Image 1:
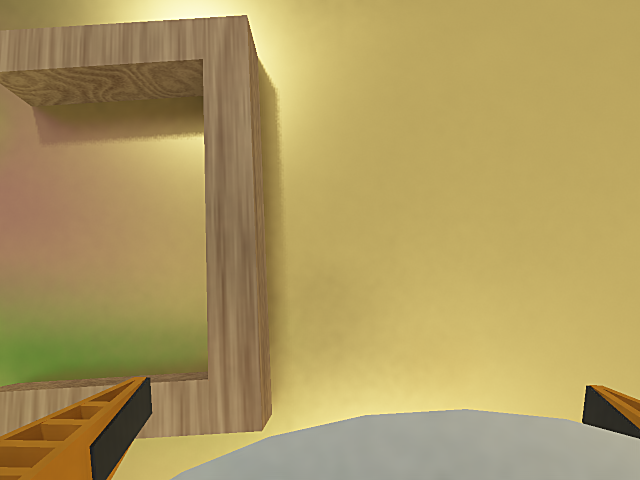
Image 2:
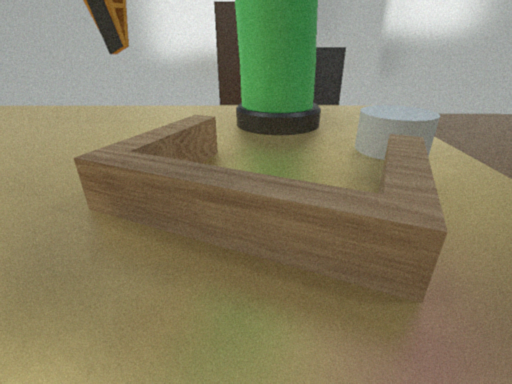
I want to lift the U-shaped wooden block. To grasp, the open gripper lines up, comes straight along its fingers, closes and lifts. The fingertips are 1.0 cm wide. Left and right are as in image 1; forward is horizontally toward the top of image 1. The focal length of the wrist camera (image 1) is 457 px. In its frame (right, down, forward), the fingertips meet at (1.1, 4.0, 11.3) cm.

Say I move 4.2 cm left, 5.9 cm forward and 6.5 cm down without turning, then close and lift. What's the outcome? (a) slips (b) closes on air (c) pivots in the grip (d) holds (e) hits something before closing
d
